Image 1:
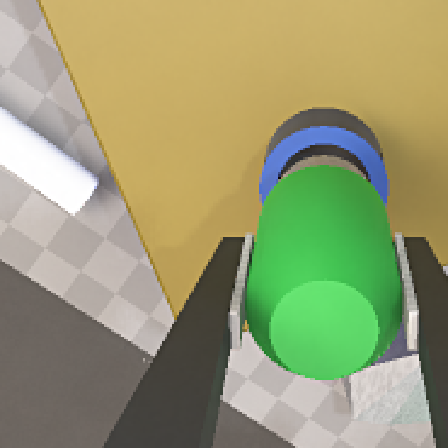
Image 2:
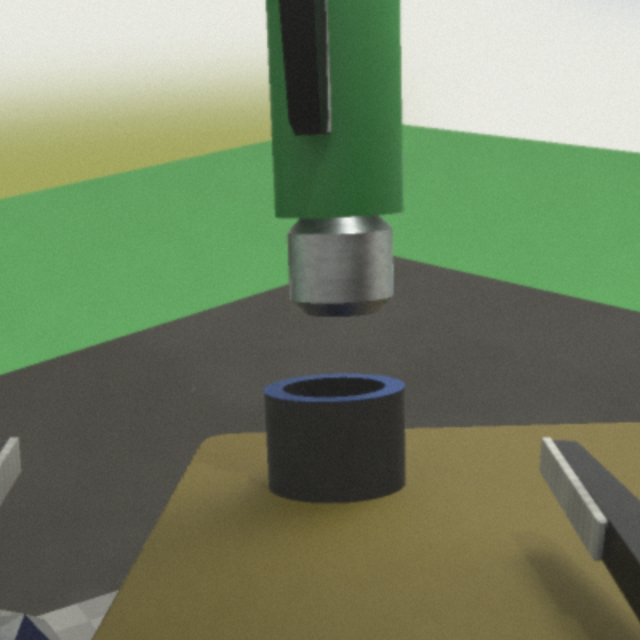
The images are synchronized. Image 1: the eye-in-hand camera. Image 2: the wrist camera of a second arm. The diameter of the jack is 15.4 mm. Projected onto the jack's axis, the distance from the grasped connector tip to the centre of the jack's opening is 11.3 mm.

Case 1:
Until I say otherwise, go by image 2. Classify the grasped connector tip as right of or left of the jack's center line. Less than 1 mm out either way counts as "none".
right

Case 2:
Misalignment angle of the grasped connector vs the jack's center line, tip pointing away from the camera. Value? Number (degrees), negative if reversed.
0

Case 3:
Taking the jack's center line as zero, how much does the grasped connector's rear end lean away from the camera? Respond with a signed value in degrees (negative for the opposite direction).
0

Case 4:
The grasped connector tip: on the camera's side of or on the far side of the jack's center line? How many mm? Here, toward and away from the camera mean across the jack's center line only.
camera's side, 0.5 mm
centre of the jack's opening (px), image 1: (324, 189)
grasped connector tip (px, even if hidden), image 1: (323, 199)
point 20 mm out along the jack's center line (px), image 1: (324, 227)
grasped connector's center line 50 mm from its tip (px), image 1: (324, 329)
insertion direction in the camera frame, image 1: [0.00, -0.35, 0.94]
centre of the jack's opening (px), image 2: (333, 387)
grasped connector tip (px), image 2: (342, 311)
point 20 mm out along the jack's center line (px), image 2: (329, 251)
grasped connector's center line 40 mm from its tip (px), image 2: (333, 20)
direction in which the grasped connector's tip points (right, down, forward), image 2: [0.04, 0.96, 0.27]
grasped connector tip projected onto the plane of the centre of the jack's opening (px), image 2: (344, 387)
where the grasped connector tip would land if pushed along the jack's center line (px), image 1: (323, 180)
